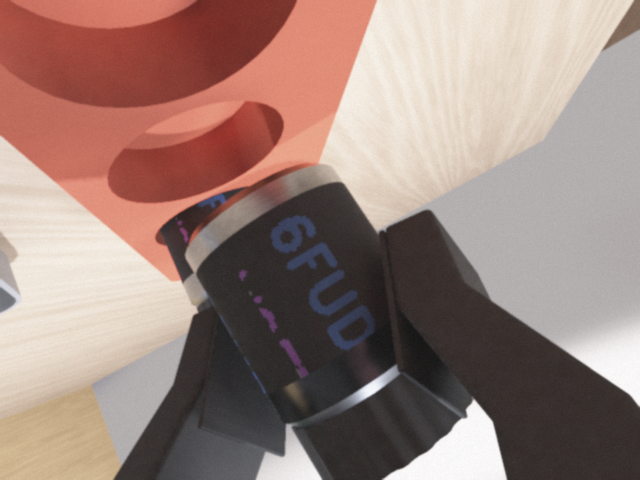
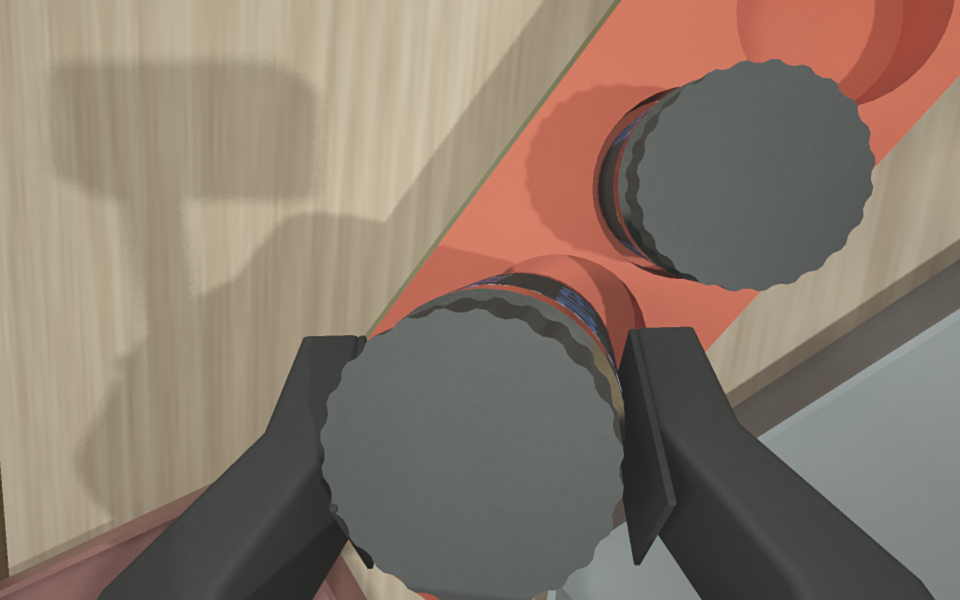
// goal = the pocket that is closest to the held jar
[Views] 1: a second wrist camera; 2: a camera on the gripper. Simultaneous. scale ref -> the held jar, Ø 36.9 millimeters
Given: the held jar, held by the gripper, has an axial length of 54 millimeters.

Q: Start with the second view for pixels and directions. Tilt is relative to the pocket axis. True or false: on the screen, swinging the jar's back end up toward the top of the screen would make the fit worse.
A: True

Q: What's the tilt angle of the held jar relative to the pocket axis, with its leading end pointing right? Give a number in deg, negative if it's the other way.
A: +5.4

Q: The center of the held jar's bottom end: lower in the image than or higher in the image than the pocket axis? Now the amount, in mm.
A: 0.6 mm higher

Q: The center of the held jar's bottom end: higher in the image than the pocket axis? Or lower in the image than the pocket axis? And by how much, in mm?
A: 0.6 mm higher

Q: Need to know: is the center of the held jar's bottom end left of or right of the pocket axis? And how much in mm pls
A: 7.5 mm left

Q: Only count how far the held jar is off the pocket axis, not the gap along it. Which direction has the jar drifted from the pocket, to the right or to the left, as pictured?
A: It has drifted to the left.
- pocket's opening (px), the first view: [202, 158]
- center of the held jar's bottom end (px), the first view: [258, 208]
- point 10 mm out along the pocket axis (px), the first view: [219, 196]
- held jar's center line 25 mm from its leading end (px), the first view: [320, 306]
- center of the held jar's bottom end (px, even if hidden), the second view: [522, 360]
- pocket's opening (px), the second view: [556, 342]
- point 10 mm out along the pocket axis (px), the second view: [557, 354]
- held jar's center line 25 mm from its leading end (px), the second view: [503, 393]
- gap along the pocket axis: 17.5 mm
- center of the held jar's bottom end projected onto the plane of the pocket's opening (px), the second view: [524, 339]
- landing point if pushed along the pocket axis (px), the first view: [226, 141]

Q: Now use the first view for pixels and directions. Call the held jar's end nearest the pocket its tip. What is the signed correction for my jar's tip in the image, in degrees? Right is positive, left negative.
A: 6.7°
